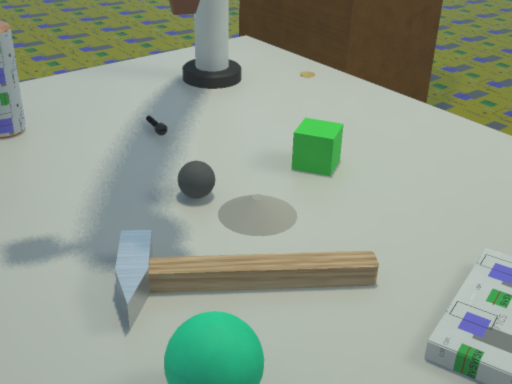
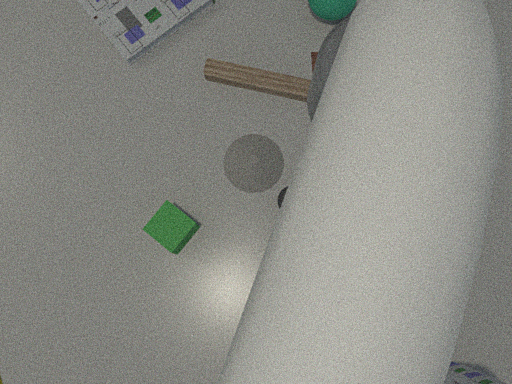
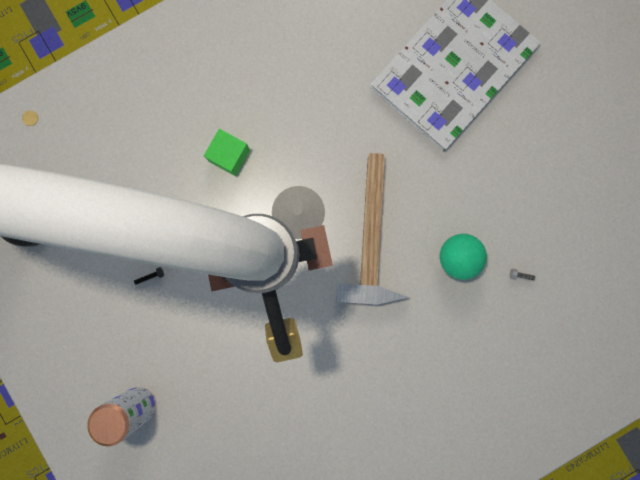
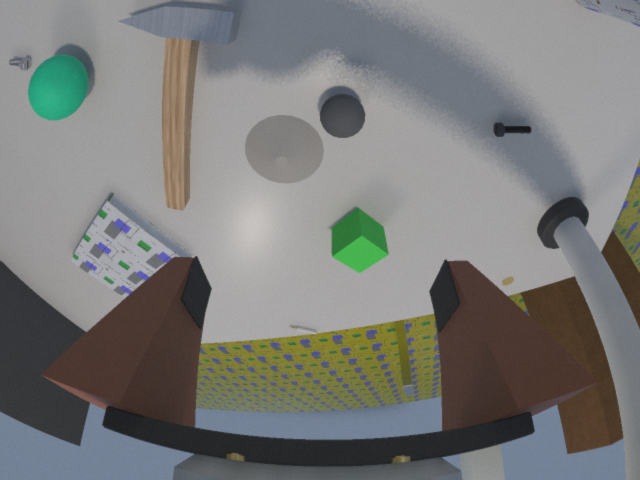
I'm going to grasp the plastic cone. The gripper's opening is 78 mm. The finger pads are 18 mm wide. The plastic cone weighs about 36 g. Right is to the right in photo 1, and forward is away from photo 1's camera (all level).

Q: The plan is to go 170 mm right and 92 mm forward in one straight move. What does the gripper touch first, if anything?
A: Nothing
